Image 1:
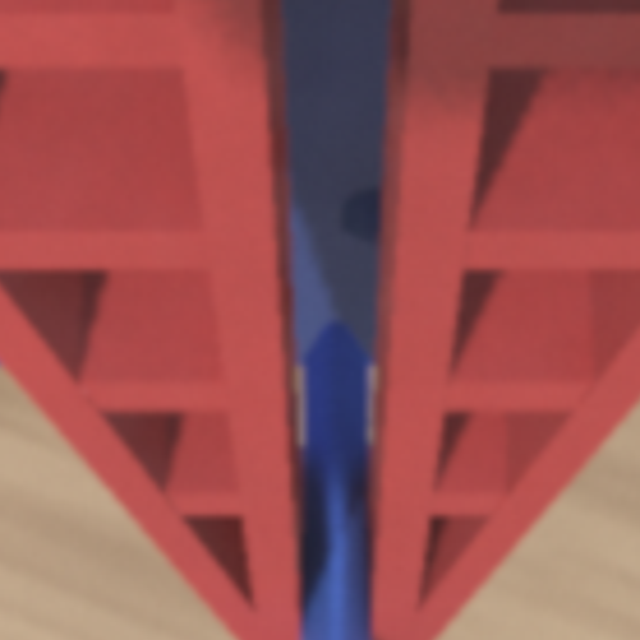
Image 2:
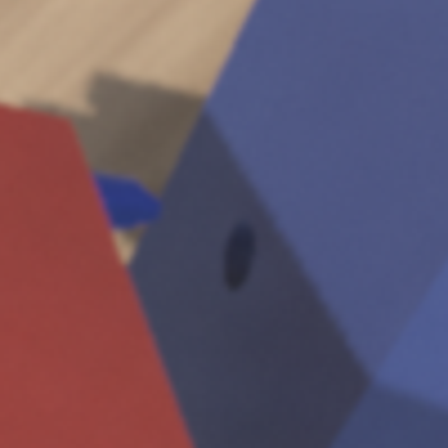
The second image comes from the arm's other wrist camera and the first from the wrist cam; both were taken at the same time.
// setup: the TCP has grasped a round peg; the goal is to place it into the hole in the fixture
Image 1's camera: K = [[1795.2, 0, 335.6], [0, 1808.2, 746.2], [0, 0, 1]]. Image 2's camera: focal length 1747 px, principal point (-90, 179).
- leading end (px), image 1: (335, 327)
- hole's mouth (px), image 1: (382, 216)
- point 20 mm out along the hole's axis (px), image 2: (48, 219)
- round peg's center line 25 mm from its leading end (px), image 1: (336, 630)
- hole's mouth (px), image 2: (238, 255)
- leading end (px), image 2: (157, 210)
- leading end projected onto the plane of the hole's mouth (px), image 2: (253, 228)
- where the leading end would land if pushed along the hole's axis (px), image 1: (335, 214)
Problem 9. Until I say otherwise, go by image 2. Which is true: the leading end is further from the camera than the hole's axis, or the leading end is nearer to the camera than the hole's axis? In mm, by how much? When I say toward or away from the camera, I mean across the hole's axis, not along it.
nearer, 2.4 mm
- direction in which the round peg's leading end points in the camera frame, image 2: [0.96, 0.18, 0.22]
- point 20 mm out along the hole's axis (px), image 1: (384, 443)
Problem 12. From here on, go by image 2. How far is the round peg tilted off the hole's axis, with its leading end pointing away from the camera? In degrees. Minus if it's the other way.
+0.1
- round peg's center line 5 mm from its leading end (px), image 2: (109, 201)
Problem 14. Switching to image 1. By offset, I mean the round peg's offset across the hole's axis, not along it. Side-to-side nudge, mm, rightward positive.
3.7 mm
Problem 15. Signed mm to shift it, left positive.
-3.7 mm
